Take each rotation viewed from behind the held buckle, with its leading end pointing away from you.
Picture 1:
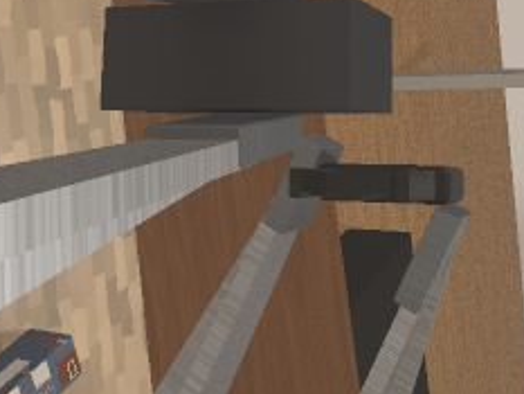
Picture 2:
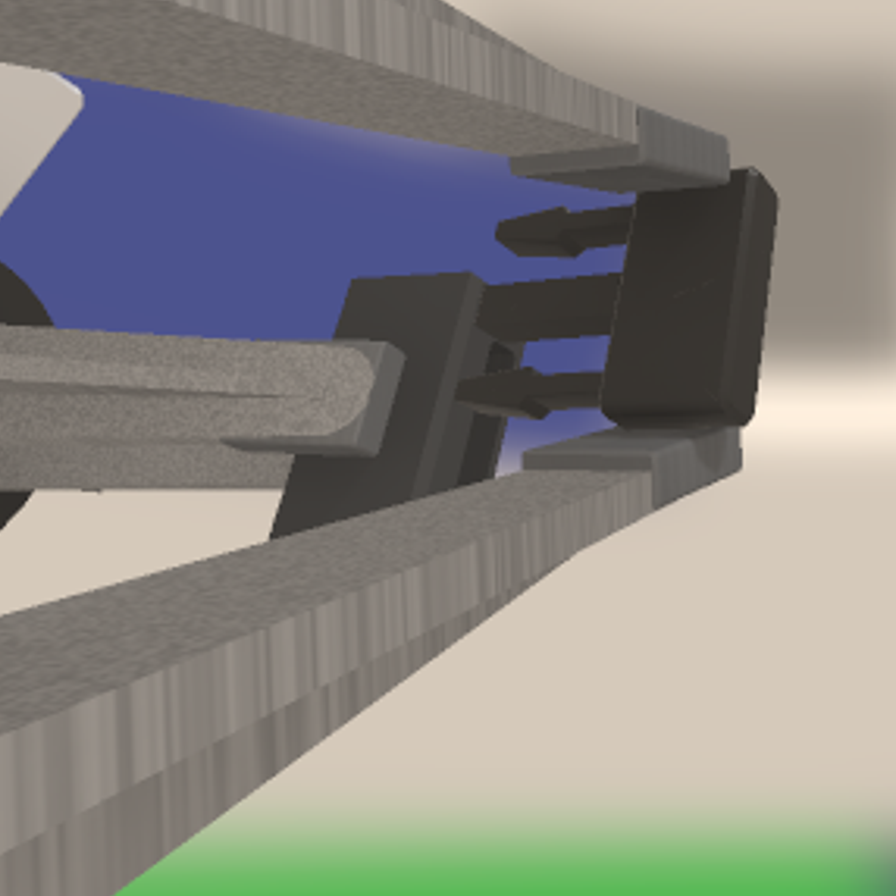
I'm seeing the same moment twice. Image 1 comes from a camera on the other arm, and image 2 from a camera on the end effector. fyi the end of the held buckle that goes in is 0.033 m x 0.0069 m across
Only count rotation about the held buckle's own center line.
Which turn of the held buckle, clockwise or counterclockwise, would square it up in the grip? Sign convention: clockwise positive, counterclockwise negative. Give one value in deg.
-25
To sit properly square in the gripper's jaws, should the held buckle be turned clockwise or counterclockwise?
counterclockwise
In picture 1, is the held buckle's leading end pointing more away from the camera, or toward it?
toward
